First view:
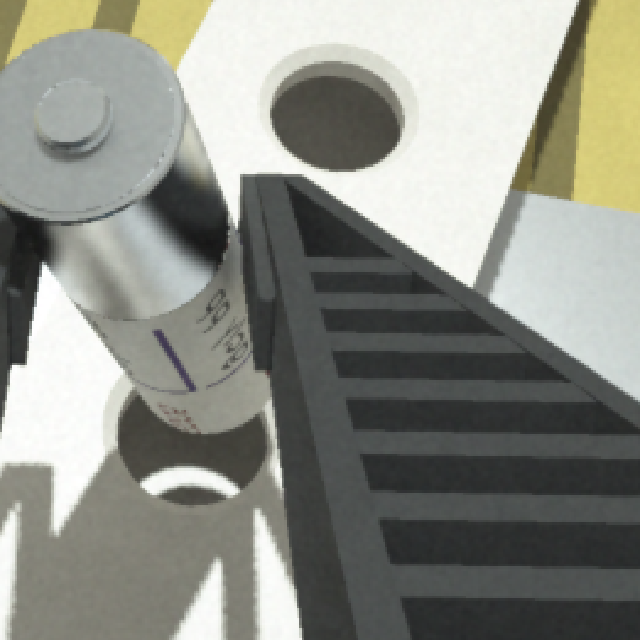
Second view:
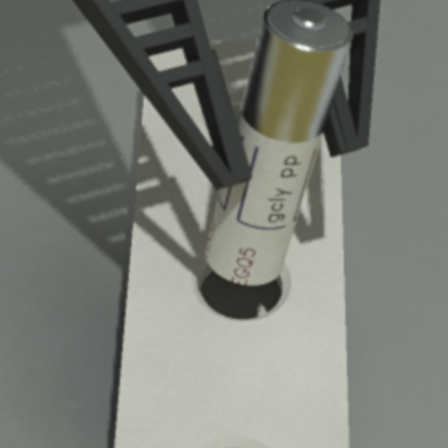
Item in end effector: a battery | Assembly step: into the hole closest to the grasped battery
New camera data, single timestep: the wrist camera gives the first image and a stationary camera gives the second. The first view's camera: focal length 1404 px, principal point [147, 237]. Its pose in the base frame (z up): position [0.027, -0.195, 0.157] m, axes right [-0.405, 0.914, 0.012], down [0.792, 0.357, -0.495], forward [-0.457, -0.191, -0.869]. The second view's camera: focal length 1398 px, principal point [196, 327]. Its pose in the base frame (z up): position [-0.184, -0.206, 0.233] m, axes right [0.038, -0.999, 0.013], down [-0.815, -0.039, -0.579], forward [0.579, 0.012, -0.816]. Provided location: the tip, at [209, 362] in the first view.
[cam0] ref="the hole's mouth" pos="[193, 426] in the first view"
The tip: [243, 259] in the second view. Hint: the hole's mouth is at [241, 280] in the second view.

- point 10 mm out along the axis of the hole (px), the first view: [197, 387]
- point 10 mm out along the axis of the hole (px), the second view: [243, 247]
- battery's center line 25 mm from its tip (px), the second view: [273, 149]
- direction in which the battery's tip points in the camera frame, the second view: [-0.18, 0.71, 0.69]
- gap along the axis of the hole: 10 mm
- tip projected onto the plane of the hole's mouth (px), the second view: [241, 292]
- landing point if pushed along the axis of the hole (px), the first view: [204, 403]

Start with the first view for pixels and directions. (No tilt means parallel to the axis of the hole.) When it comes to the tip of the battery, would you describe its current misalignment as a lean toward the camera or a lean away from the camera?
Away

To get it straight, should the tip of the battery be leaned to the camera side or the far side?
Lean it 8° to the camera side.

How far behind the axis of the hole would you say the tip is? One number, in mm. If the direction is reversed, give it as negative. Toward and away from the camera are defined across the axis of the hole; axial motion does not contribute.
+3

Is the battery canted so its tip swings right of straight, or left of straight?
Right

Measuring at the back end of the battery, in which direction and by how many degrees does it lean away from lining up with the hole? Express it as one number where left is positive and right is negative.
+12°

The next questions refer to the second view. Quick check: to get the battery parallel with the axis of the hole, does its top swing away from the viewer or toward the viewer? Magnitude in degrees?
toward, 11°
